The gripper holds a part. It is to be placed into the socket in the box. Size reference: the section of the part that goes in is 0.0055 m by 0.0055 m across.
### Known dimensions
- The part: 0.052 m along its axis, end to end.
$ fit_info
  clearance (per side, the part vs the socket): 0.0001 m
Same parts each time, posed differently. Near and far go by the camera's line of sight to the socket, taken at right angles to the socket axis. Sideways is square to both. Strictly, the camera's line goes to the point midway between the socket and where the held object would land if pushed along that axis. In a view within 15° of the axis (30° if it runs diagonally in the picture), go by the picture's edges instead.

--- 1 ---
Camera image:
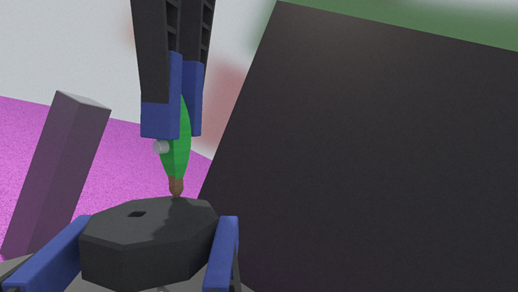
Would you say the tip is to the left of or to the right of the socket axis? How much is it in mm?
17 mm right

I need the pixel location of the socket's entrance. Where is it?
[136, 214]

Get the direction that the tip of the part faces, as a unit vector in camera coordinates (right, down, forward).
[0.02, 0.99, 0.10]

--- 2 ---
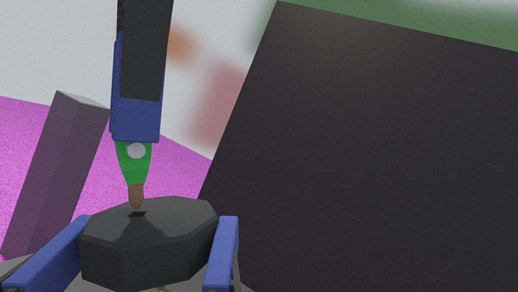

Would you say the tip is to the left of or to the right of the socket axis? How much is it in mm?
0 mm

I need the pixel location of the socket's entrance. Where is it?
[136, 214]

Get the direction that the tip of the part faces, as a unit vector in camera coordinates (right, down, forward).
[-0.01, 0.99, 0.13]

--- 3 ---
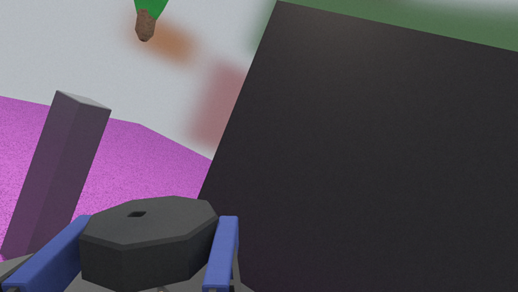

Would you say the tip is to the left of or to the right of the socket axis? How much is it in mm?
5 mm right

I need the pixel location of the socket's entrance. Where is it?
[136, 214]

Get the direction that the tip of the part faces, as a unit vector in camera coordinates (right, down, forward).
[-0.16, 0.99, -0.01]

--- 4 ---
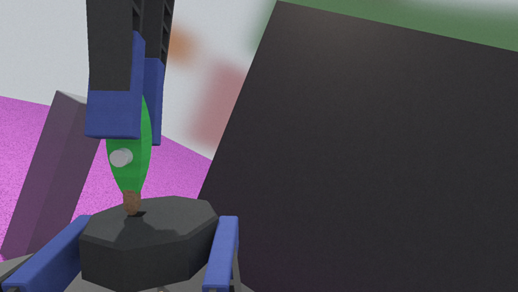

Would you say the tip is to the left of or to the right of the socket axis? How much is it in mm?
2 mm left

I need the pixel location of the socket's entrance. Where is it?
[136, 214]

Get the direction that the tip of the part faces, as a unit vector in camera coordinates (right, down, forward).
[-0.05, 0.98, 0.18]

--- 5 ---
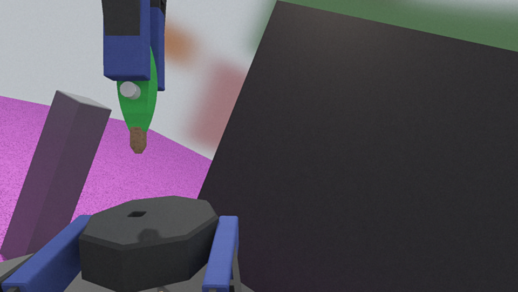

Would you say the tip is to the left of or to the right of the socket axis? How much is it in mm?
2 mm right

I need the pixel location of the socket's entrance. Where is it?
[136, 214]

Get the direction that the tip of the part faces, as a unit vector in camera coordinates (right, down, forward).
[0.02, 1.00, -0.02]

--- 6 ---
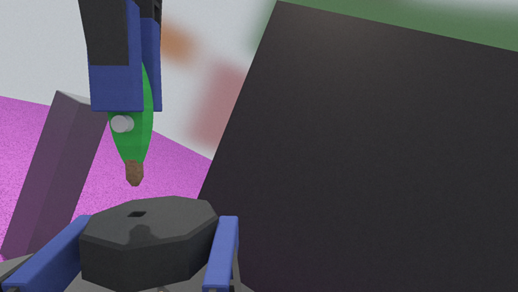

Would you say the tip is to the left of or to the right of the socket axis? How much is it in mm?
0 mm

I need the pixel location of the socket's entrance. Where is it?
[136, 214]

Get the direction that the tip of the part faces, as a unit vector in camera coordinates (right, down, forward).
[-0.01, 0.99, 0.13]

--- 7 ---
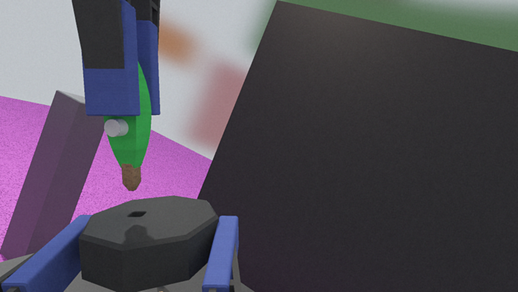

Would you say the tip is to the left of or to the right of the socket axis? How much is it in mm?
1 mm left

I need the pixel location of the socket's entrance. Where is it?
[136, 214]

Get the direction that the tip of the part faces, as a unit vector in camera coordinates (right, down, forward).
[-0.01, 0.99, 0.13]

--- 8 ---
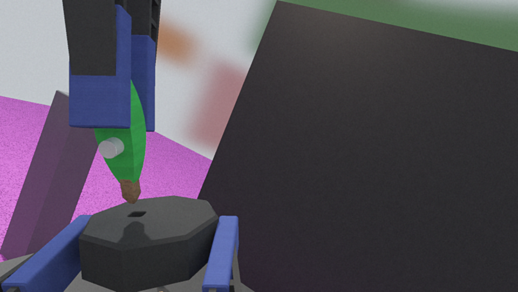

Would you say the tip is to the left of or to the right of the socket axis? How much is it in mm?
1 mm left

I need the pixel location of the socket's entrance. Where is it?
[136, 214]

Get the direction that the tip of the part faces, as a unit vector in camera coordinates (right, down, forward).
[-0.01, 0.95, 0.32]
